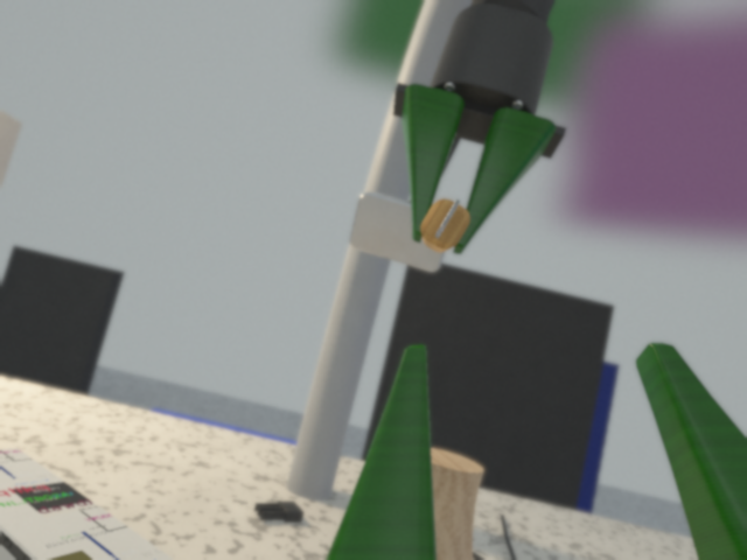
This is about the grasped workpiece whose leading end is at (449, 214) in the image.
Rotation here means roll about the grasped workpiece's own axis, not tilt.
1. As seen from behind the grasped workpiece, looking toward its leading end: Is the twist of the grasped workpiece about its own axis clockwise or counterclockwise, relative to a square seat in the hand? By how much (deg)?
13 deg counterclockwise
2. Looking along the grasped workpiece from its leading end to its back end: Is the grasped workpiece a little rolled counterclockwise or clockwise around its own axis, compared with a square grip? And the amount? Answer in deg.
13 deg clockwise
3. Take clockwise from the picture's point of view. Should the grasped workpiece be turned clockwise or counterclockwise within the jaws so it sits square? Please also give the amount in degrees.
13 deg counterclockwise
